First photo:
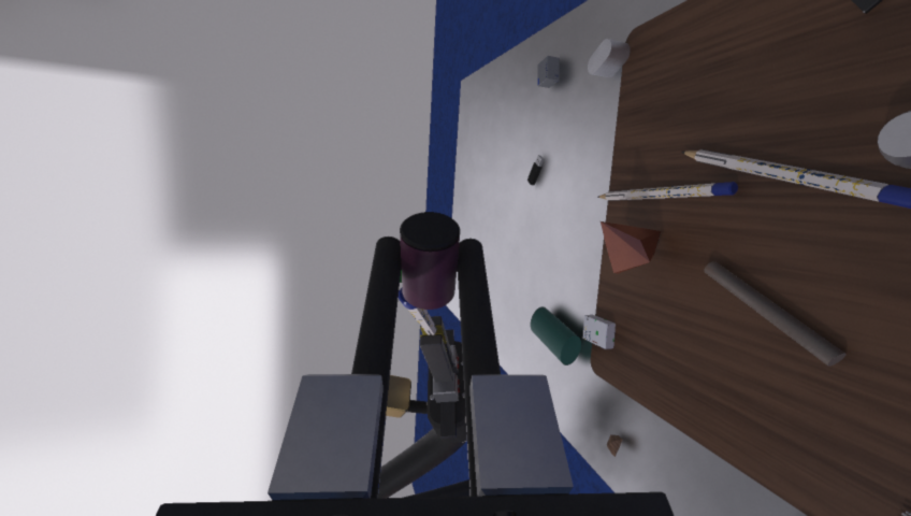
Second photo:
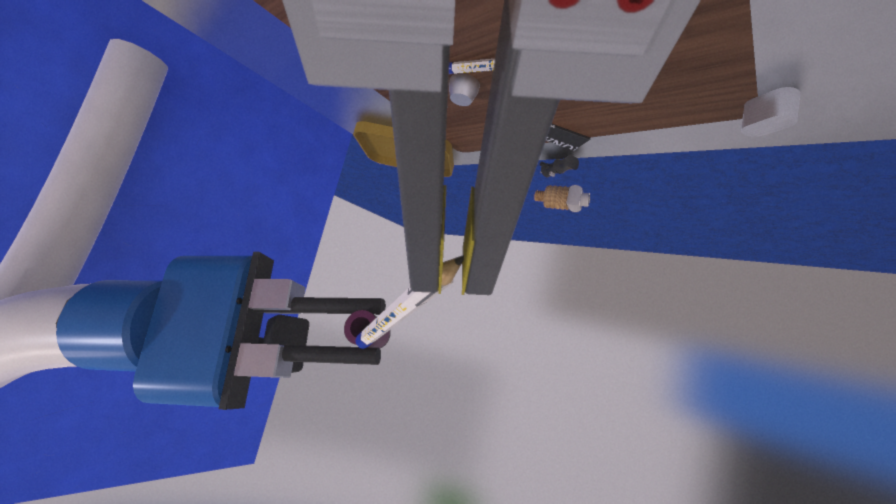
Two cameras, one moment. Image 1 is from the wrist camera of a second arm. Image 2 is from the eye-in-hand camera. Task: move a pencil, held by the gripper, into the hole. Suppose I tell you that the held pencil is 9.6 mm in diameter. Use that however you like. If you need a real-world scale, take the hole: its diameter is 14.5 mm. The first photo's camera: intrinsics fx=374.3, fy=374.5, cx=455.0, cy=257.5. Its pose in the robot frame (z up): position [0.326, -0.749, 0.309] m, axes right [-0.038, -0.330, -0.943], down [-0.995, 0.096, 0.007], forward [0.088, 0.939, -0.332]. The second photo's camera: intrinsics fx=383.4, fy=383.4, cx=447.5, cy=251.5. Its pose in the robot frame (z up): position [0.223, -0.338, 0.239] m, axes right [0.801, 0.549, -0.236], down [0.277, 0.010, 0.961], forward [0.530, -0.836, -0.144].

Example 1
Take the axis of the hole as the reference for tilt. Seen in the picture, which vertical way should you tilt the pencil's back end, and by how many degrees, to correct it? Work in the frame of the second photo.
Down, 15°
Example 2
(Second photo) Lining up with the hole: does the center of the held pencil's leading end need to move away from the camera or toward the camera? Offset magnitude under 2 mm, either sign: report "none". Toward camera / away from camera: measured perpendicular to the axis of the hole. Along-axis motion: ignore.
Away
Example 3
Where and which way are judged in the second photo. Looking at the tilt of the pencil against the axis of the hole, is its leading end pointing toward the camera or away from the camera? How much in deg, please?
Away, 28°
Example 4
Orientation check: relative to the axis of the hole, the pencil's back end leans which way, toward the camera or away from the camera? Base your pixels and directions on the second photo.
Toward
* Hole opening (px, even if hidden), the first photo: (428, 289)
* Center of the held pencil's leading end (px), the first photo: (407, 294)
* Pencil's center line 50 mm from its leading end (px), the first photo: (419, 312)
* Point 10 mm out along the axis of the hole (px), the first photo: (428, 304)
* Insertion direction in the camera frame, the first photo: [0.06, -0.76, -0.65]
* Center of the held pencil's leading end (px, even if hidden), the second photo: (362, 340)
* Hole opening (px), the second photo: (360, 327)
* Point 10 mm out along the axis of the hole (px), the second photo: (355, 325)
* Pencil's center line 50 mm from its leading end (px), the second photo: (383, 323)
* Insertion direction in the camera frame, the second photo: [0.13, 0.33, 0.93]
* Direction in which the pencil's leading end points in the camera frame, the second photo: [-0.40, 0.37, 0.84]
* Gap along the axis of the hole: 10 mm
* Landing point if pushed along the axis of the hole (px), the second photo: (367, 342)
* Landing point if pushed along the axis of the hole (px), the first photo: (407, 279)
